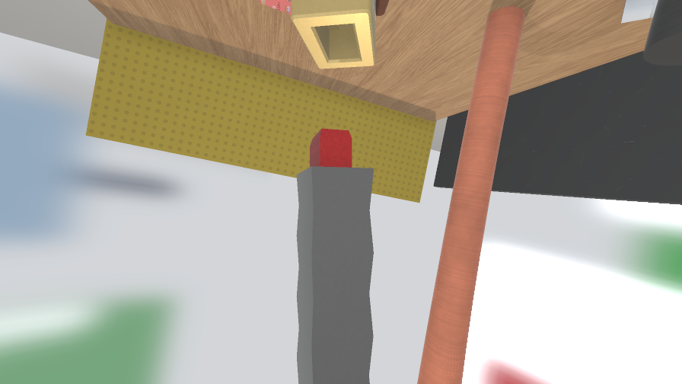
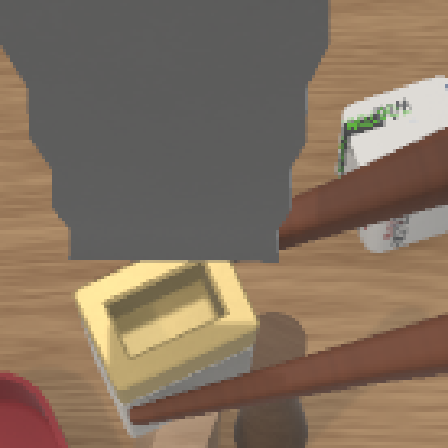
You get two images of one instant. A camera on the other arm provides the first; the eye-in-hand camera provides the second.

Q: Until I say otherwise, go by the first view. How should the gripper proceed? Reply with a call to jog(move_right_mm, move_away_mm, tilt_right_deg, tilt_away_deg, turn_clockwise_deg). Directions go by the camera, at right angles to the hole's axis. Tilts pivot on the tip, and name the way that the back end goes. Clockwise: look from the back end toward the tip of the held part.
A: jog(2.1, 2.2, 0, 0, -25)
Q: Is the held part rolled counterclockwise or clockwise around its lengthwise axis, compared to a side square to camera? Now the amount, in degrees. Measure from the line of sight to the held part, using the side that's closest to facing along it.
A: 13° clockwise
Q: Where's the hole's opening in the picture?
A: [339, 46]
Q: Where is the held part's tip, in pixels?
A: [329, 135]
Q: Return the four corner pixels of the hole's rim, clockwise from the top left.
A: [313, 28], [352, 25], [359, 60], [329, 62]
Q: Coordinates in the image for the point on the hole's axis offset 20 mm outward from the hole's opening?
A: [338, 137]
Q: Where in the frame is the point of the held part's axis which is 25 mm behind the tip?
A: [328, 253]
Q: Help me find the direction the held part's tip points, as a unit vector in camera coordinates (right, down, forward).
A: [0.00, -1.00, -0.01]
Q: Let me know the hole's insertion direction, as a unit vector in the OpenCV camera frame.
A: [0.01, -1.00, -0.02]
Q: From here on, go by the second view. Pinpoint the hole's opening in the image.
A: [166, 308]
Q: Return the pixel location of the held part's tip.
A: [175, 235]
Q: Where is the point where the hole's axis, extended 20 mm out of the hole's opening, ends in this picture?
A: [161, 256]
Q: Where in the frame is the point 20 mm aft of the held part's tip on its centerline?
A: [172, 162]
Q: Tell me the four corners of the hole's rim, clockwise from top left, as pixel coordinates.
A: [106, 304], [201, 260], [225, 312], [130, 355]
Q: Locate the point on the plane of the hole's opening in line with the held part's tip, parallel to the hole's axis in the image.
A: [178, 289]
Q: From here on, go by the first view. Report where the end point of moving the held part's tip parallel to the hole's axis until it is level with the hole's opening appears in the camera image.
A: [329, 40]
